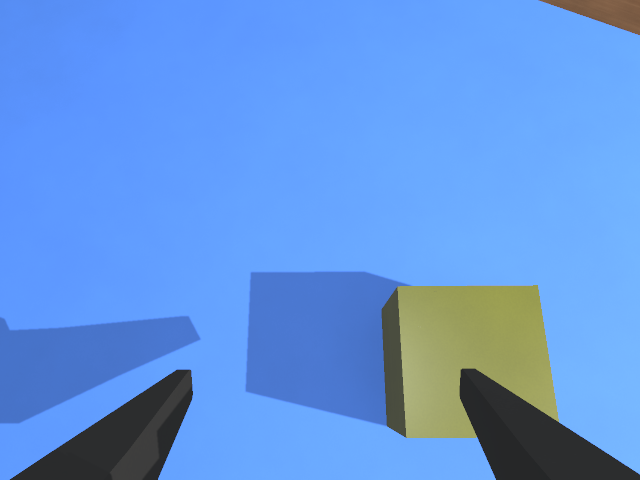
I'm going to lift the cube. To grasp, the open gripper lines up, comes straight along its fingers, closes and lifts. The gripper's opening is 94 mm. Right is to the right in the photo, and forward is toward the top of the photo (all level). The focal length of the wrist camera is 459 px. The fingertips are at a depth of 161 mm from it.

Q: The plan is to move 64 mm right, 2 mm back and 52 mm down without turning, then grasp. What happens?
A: It's held firmly, and lifts cleanly.

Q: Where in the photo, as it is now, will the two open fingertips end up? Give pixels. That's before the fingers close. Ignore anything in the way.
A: [362, 387] and [569, 387]
